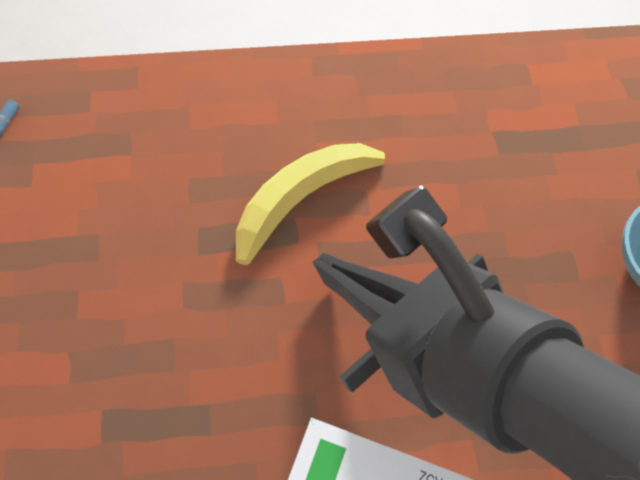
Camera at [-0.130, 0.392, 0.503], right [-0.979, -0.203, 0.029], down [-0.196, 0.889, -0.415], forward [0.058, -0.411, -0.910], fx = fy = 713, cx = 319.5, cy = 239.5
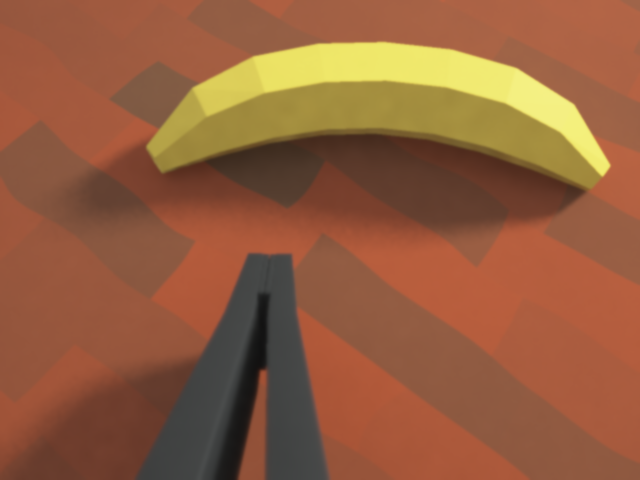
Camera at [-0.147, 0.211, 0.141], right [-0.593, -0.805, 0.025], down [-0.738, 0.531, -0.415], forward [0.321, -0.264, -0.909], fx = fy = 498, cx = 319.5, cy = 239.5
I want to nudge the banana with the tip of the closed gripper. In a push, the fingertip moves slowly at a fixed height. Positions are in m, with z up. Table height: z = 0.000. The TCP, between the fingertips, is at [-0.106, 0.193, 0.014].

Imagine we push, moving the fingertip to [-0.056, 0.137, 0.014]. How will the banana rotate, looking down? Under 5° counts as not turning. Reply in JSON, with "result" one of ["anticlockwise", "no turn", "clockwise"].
{"result": "clockwise"}

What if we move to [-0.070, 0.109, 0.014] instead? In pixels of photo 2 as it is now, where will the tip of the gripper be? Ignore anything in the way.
[418, 67]

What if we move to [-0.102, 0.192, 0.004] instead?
[268, 287]

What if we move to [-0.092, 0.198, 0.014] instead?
[226, 262]

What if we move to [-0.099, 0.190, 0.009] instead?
[265, 271]

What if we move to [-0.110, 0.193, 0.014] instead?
[278, 300]
